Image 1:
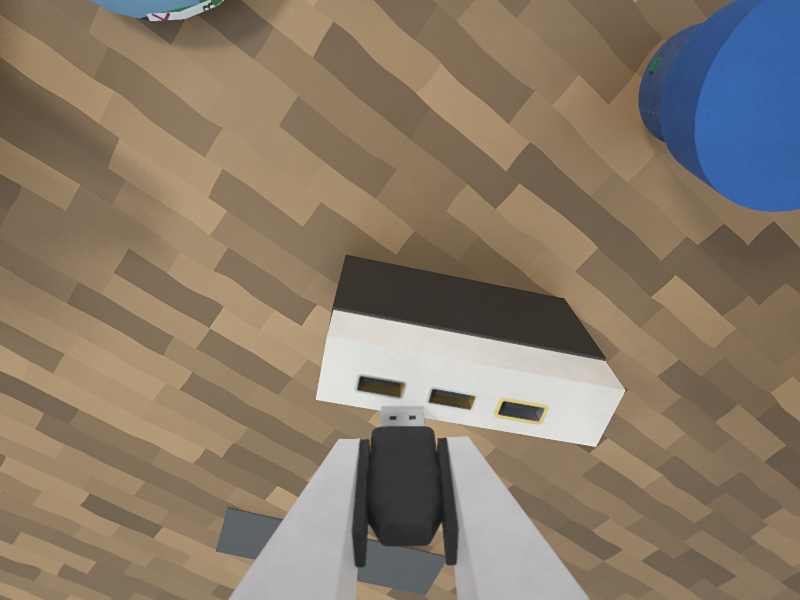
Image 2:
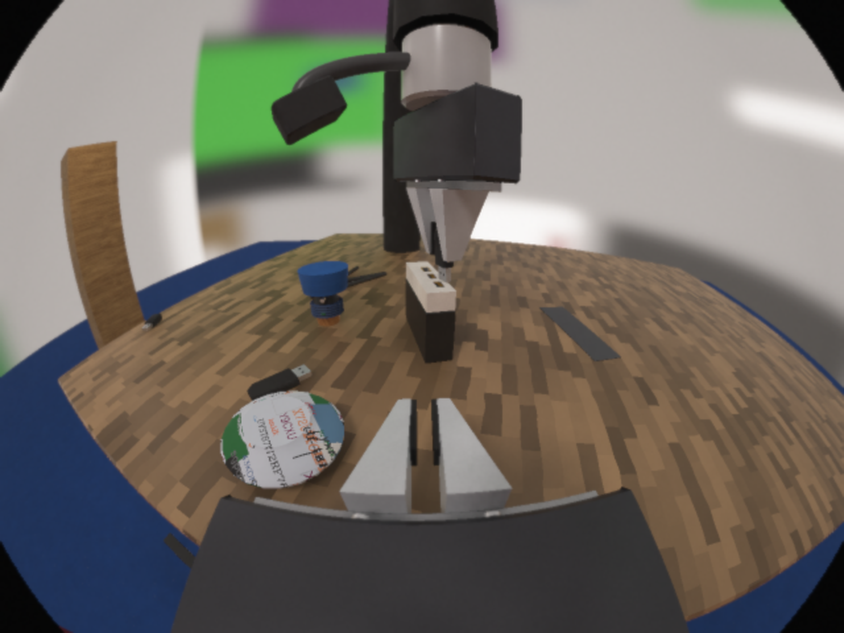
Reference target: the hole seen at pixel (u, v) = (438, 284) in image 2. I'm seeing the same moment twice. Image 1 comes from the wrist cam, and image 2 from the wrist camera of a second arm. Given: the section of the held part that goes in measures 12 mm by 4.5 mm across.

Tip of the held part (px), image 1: x=402, y=412
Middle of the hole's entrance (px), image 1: x=380, y=386
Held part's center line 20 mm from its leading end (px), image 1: x=403, y=460
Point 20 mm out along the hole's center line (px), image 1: x=378, y=437
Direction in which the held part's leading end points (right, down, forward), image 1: [-0.01, -0.39, 0.92]
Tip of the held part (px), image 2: x=444, y=280
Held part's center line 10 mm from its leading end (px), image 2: x=444, y=267
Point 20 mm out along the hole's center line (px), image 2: x=439, y=258
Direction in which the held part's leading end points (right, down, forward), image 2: [0.05, 0.89, 0.44]
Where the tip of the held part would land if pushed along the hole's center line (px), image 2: x=444, y=280
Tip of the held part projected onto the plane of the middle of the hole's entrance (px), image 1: x=402, y=411
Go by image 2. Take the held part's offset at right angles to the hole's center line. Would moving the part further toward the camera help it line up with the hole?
Yes
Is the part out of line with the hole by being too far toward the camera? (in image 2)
No
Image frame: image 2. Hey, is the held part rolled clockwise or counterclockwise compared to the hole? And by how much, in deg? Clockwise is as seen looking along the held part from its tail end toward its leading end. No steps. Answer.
Counterclockwise, 13°
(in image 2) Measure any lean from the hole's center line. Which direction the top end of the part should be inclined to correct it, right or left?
It should be inclined to the right.
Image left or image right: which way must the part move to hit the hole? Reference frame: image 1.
Image left
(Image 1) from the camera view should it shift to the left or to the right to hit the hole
to the left
